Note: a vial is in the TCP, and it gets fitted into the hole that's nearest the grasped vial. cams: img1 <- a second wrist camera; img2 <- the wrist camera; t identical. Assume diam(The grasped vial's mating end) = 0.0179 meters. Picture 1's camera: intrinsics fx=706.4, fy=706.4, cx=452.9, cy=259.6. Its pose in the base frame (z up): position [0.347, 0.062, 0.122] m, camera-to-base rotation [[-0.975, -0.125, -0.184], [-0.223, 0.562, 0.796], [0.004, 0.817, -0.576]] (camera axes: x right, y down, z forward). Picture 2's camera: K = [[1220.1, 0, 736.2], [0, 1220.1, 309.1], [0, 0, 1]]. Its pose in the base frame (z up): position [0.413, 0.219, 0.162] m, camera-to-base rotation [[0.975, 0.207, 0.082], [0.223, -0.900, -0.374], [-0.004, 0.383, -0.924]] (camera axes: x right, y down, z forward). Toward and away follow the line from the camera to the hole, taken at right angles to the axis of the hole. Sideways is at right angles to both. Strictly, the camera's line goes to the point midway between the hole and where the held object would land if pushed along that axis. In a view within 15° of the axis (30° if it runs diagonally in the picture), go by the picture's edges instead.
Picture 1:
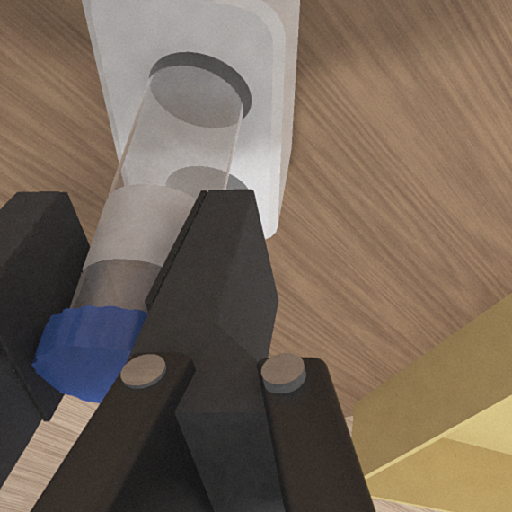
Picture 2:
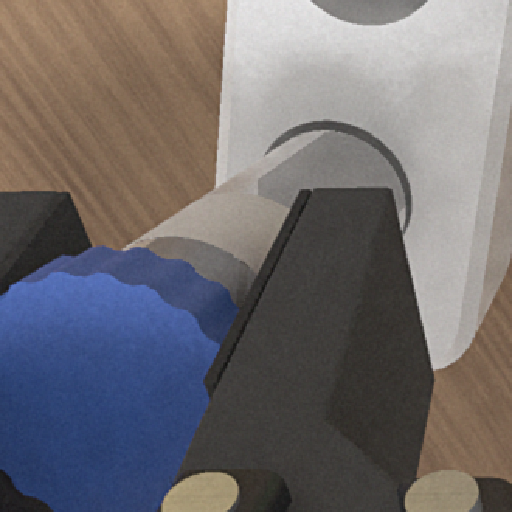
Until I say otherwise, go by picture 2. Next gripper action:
Shift the vial 0.6 mm left. Then guide it straight in.
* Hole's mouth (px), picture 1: (201,92)
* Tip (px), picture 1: (196,98)
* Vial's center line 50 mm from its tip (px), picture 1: (131,328)
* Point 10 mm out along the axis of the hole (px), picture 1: (190,128)
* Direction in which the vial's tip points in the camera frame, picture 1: [0.00, -0.83, 0.55]
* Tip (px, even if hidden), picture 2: (335,200)
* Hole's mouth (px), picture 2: (334,195)
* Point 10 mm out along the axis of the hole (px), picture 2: (308,221)
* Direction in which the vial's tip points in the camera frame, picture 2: [0.00, -0.36, 0.93]
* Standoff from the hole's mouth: 1.8 mm
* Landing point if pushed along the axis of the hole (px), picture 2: (339,195)
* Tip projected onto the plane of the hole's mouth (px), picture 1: (198,92)
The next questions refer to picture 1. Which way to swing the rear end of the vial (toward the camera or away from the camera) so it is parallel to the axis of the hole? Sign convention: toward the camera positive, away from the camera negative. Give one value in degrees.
+1
